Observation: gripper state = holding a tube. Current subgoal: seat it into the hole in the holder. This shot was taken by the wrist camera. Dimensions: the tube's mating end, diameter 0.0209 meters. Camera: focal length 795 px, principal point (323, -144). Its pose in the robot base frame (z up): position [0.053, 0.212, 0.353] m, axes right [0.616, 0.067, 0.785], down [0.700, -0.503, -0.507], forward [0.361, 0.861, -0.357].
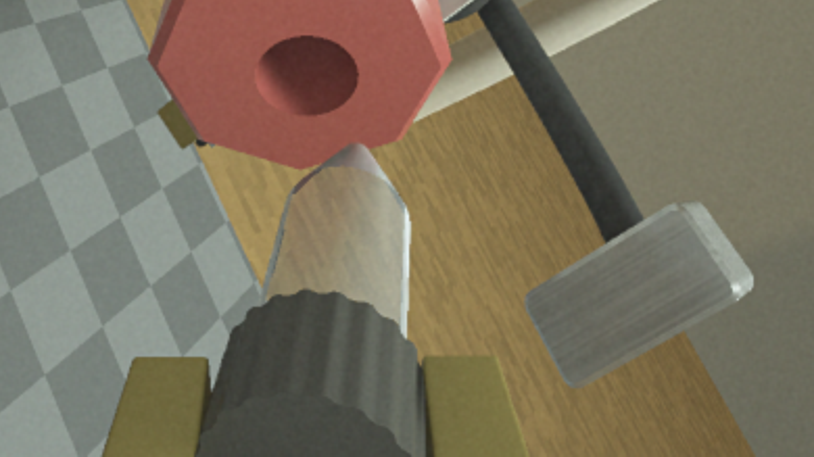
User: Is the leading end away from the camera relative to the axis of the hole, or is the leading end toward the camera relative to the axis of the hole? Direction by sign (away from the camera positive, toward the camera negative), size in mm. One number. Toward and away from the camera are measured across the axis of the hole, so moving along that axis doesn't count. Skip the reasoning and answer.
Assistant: 0

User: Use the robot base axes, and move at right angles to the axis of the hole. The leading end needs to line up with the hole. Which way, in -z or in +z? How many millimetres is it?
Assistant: -z, 7 mm

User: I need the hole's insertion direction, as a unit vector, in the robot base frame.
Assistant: [0.01, 0.99, -0.11]

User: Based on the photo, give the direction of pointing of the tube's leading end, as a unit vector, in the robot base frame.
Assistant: [0.27, 0.95, -0.13]

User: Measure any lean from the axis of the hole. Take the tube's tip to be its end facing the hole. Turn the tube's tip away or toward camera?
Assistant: toward

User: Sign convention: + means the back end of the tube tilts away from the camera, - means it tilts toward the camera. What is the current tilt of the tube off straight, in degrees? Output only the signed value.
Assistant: -13

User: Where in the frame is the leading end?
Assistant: (355, 155)

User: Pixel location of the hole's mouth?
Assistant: (306, 77)

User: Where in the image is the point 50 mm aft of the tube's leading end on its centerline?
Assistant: (320, 391)

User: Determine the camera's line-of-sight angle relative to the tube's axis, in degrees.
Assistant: 34 degrees

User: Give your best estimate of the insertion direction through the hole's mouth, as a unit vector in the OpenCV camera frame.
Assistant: [-0.01, -0.44, 0.90]

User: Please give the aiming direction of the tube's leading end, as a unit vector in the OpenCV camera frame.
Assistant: [0.13, -0.23, 0.97]

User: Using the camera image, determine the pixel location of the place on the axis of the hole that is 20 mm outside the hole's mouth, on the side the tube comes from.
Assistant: (305, 150)

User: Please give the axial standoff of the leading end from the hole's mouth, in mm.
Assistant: 21 mm

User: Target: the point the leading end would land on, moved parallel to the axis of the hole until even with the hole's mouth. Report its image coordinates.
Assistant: (351, 77)

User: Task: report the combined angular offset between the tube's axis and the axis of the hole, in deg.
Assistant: 15 degrees
